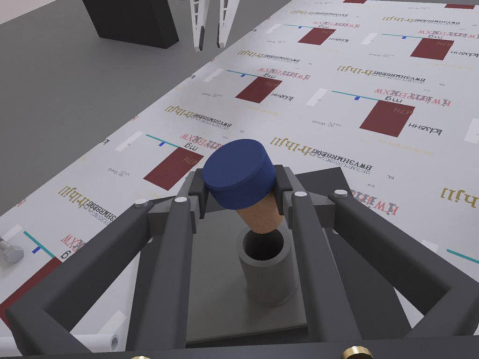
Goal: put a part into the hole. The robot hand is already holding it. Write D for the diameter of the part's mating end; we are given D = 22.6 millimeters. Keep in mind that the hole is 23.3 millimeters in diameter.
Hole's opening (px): (263, 242)
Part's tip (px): (265, 217)
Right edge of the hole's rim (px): (283, 238)
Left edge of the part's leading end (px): (248, 223)
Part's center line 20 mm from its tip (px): (251, 193)
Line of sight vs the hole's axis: 34°
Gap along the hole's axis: 18.1 mm
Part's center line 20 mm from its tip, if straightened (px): (261, 192)
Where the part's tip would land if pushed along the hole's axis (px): (269, 237)

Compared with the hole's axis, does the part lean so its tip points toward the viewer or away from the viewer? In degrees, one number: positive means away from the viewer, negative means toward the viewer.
-2

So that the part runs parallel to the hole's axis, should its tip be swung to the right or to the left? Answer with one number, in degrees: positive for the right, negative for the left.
-14

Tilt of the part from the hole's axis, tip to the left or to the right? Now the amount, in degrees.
14° right

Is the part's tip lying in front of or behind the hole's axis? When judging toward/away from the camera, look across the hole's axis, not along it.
Behind

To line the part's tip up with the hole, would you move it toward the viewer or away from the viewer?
Toward
